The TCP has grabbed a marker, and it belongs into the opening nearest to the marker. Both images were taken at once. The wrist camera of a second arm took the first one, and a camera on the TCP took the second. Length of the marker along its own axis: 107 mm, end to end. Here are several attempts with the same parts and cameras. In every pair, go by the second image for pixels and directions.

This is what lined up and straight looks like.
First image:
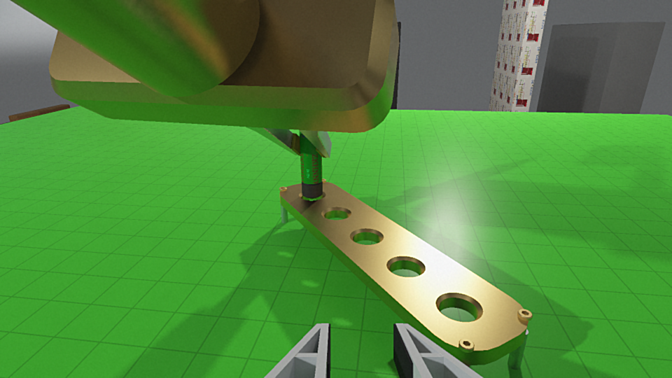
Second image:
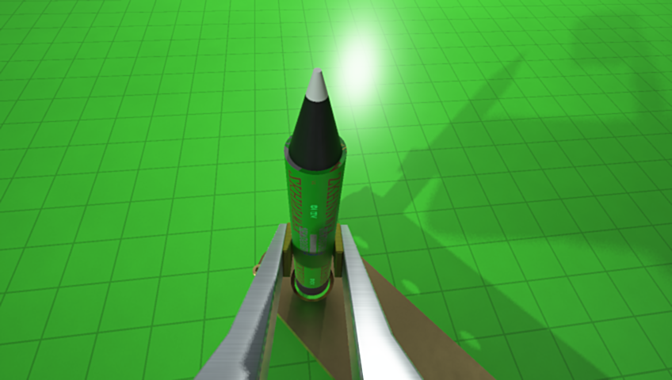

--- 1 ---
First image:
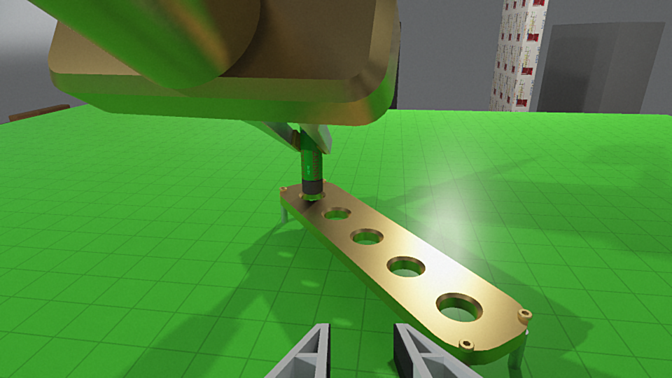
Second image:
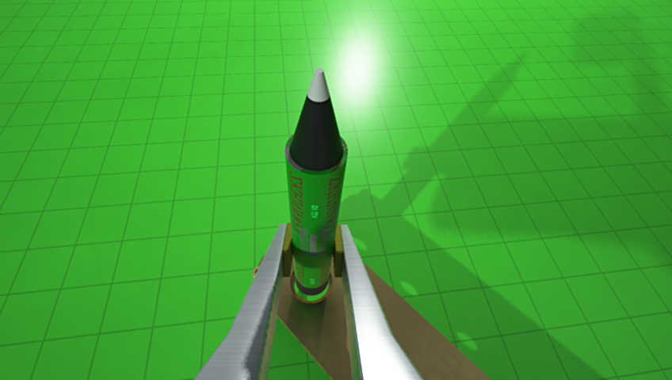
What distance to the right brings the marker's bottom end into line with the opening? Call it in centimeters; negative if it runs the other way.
-0.03
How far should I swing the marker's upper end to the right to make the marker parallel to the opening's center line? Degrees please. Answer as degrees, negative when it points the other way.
0
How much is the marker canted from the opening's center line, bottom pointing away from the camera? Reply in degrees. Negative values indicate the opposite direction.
0
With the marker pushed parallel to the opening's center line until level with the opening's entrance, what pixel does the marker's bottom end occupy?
(311, 281)
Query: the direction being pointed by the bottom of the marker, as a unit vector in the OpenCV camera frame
[-0.06, 0.59, 0.81]

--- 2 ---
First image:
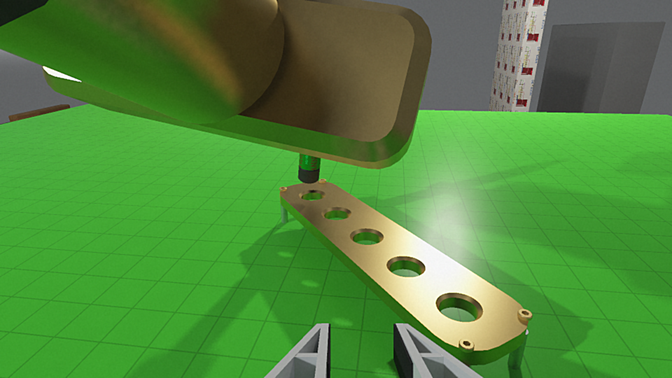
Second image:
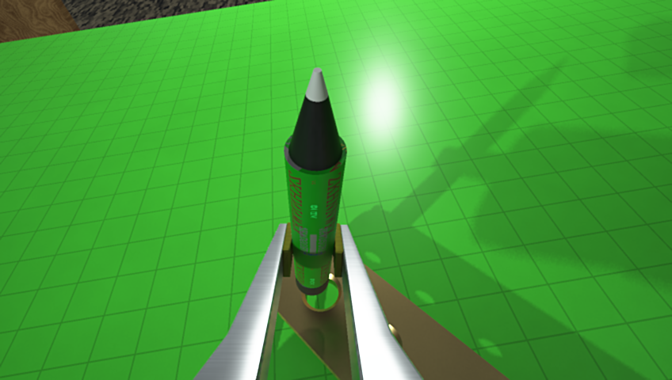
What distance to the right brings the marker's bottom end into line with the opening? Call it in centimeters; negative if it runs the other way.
0.24
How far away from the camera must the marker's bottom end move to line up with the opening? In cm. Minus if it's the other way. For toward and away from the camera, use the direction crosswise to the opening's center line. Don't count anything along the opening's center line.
-0.08
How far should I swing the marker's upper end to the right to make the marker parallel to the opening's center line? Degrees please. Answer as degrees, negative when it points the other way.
-6
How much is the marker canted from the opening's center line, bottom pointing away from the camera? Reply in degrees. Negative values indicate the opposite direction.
9
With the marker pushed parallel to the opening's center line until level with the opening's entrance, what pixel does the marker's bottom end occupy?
(315, 291)
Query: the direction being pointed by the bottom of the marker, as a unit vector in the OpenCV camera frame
[-0.05, 0.59, 0.81]

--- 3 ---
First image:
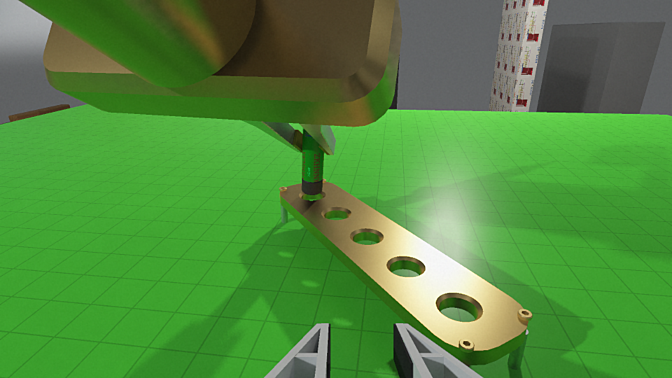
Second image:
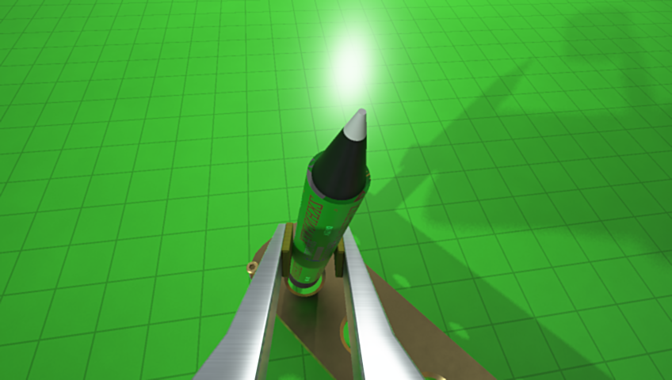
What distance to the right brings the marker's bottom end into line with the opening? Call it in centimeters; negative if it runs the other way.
0.04
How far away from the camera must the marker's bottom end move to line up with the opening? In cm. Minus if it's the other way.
-0.04
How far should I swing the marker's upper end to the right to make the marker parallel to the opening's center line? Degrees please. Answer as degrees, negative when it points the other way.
-6
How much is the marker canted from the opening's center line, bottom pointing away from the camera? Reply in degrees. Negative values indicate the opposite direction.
7
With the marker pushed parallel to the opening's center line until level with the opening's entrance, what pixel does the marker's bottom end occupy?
(304, 274)
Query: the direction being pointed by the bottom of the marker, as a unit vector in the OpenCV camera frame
[-0.16, 0.49, 0.86]

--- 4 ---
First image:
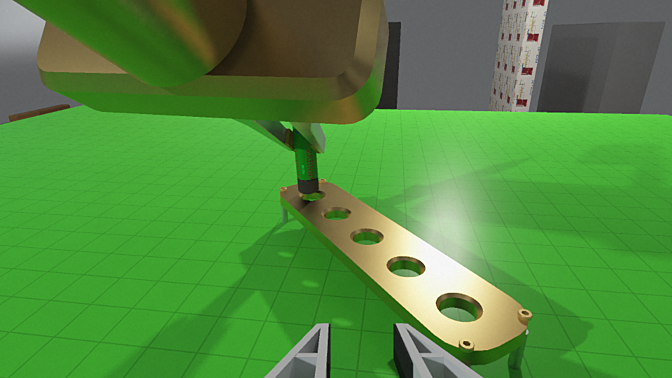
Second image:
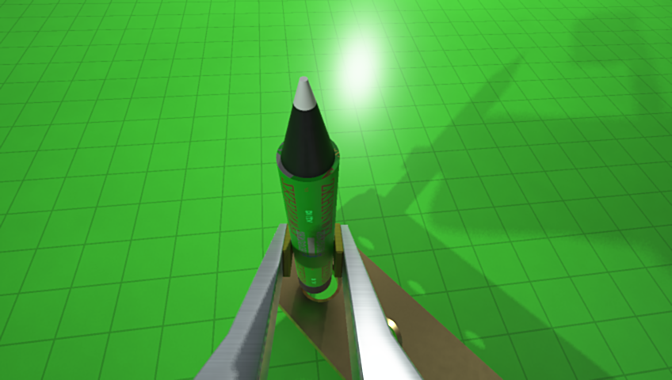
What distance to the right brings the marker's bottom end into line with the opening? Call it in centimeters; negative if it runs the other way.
0.26
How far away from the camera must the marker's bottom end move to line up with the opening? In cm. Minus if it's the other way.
0.00
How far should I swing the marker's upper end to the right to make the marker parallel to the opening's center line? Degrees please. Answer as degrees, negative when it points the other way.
2
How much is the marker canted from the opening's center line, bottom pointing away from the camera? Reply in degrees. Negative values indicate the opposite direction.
2
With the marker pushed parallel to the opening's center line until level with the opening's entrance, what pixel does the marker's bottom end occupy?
(314, 280)
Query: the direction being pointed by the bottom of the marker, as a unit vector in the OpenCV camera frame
[-0.02, 0.57, 0.82]

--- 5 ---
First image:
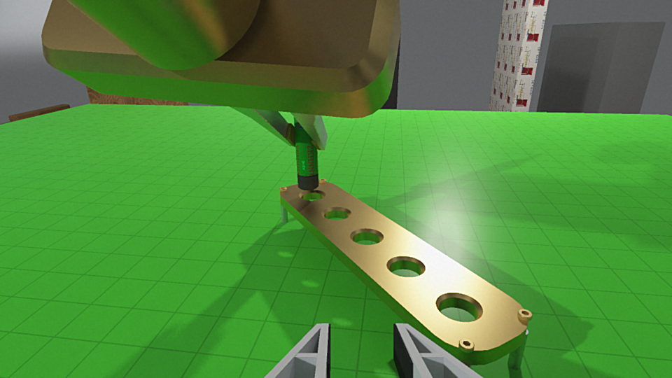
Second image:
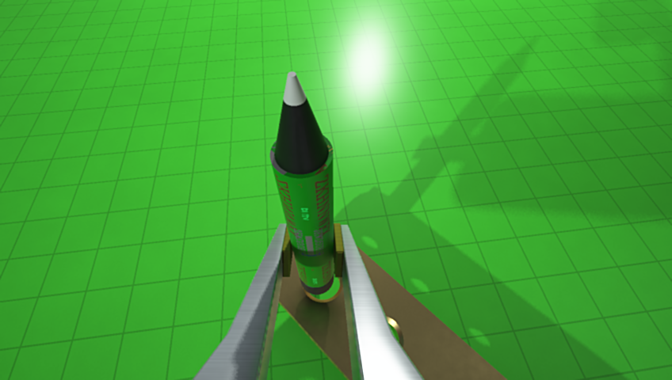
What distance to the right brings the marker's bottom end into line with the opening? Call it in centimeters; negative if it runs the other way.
0.24
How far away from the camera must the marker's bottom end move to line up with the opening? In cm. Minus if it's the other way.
0.07
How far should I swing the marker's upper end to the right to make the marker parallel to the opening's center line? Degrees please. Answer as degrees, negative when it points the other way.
1
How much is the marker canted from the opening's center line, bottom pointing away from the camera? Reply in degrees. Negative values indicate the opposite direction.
0
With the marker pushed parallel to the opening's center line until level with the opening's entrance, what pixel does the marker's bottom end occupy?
(317, 283)
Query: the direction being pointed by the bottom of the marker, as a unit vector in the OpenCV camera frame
[0.01, 0.58, 0.82]
